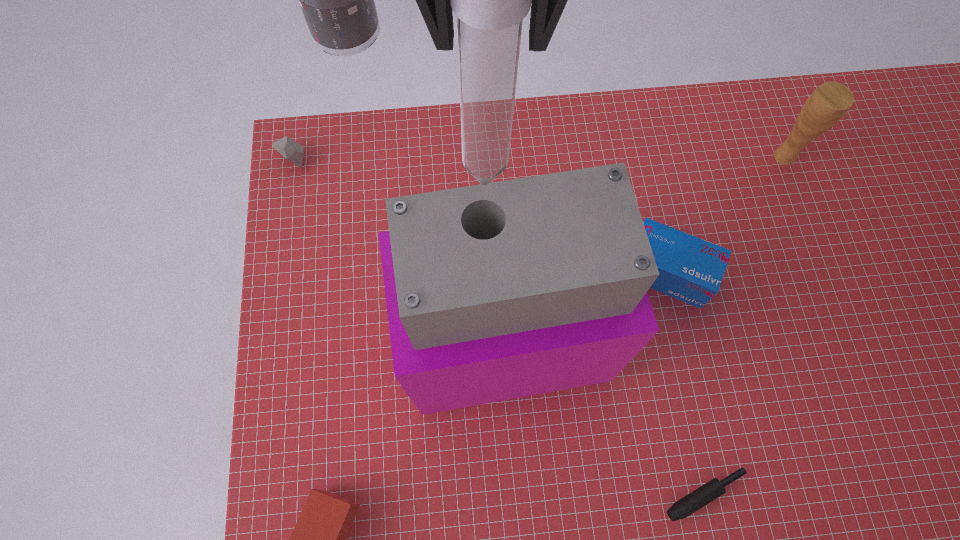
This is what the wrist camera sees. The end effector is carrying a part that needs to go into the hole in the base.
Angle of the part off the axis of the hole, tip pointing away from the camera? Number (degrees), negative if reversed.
0
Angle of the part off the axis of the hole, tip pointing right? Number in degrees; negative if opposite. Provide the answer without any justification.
-1
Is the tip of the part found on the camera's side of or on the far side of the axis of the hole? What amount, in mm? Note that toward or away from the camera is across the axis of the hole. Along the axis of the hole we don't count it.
camera's side, 2.7 mm
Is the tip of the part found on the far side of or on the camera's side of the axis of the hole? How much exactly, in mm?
camera's side, 2.7 mm
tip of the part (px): (484, 180)
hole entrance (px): (483, 219)
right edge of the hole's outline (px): (505, 219)
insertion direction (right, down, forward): [0.00, 0.38, 0.92]
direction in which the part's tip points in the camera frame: [-0.03, 0.38, 0.92]
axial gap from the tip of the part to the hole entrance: 33.5 mm
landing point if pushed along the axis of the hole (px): (485, 225)
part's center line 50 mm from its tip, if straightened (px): (483, 78)
